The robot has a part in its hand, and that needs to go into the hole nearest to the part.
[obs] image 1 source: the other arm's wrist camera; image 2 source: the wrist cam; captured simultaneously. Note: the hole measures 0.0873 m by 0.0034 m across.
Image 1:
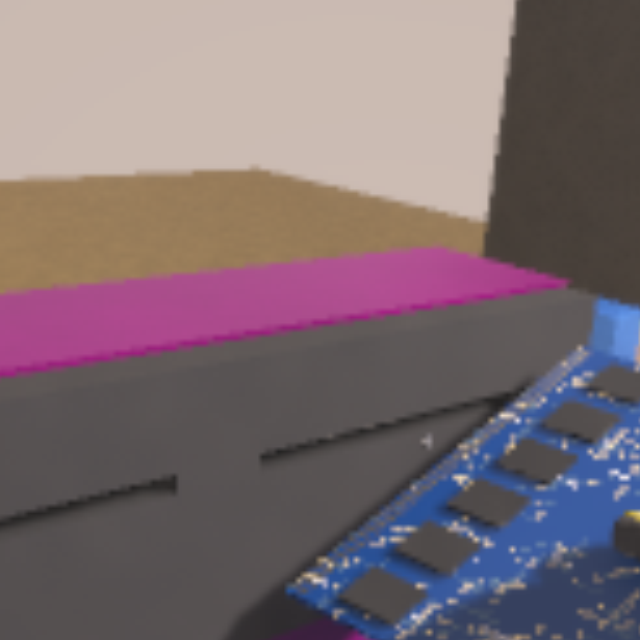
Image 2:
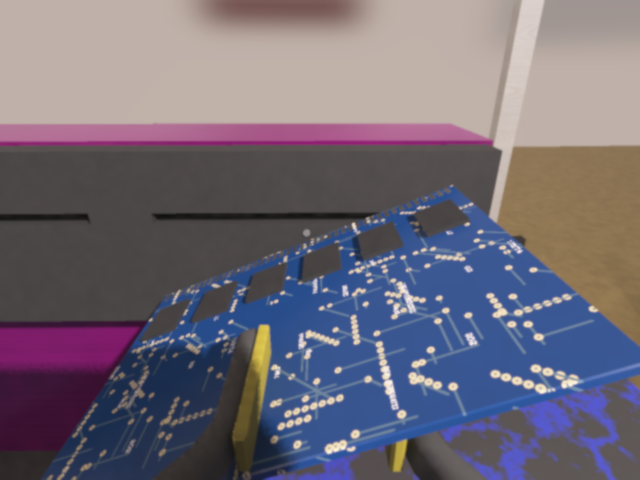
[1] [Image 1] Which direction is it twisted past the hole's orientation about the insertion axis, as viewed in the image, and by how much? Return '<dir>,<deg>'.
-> counterclockwise,22.9

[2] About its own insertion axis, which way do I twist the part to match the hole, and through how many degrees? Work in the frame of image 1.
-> Clockwise, through 22.9 degrees.

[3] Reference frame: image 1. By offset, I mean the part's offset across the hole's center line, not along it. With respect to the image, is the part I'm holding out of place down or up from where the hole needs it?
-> down

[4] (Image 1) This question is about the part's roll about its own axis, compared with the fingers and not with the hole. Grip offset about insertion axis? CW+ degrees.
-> -22.9°

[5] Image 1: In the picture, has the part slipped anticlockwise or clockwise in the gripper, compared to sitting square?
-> anticlockwise
